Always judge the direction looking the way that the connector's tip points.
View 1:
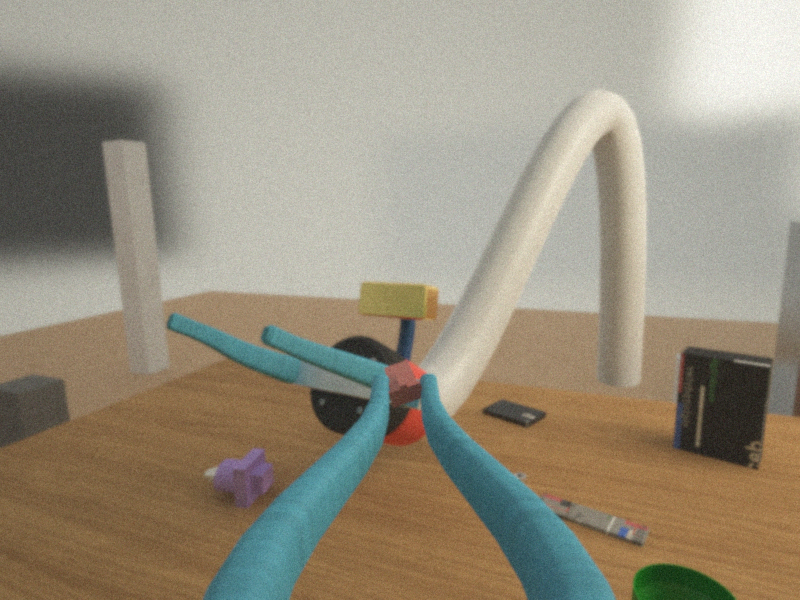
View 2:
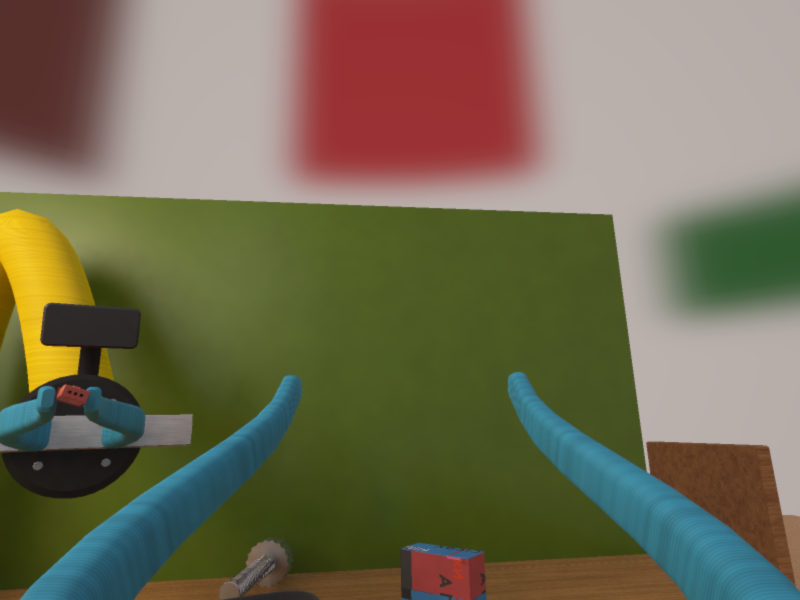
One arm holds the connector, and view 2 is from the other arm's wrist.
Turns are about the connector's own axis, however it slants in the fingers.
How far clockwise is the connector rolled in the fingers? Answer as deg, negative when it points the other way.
-17
